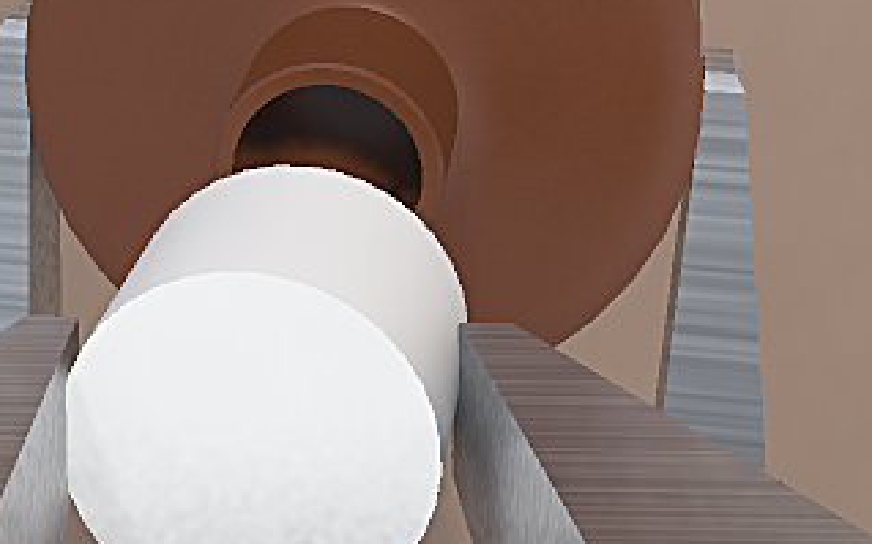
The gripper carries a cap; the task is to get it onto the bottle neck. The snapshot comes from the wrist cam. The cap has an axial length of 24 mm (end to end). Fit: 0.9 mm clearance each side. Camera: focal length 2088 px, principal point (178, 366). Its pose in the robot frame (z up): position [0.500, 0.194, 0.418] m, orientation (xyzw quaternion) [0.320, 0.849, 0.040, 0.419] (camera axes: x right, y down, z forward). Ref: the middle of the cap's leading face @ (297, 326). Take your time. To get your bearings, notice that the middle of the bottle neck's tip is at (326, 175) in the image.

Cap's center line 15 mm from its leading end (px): (267, 402)
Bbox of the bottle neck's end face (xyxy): [217, 68, 438, 276]
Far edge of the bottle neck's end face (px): (295, 269)
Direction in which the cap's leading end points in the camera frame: [0.21, -0.40, 0.89]
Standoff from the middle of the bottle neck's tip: 30.4 mm
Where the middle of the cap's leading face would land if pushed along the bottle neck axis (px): (344, 183)
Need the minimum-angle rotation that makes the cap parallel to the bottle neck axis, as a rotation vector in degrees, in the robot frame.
[-3, 2, -2]
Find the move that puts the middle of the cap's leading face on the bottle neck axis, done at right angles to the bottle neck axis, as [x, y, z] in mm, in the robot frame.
[0.3, -1.6, 0.9]
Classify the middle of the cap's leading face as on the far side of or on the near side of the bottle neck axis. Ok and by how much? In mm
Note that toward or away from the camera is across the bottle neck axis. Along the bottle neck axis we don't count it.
0.2 mm to the far side
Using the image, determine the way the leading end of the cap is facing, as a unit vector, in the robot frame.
[0.37, -0.37, -0.85]
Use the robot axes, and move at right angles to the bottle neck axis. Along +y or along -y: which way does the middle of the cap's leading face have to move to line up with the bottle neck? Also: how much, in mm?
1.6 mm -y
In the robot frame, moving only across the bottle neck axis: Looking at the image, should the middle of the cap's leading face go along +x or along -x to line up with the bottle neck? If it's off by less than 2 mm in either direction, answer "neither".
neither
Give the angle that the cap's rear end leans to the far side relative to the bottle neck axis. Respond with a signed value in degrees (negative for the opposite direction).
-4
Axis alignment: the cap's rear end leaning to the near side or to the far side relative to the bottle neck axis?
Near side
